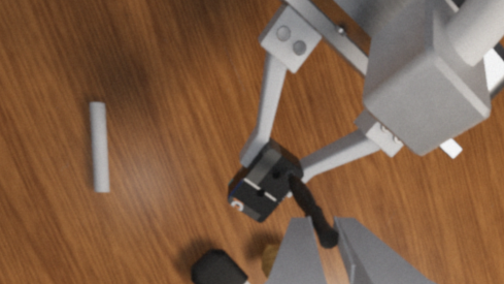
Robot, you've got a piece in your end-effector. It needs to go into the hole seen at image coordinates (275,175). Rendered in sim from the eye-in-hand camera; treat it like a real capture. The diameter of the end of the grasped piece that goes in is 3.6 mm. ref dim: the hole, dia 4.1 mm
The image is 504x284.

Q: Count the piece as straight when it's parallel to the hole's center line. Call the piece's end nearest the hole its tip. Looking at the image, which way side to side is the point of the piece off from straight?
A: Left
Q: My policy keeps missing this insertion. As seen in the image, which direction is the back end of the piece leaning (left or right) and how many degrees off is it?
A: Right, 6 degrees
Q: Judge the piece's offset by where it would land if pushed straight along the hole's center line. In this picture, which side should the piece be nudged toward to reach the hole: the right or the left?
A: It should be nudged toward the left.
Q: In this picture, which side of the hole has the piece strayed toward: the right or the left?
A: It has strayed toward the right.
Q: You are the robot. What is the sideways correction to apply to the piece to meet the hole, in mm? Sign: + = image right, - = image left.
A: -5.8 mm
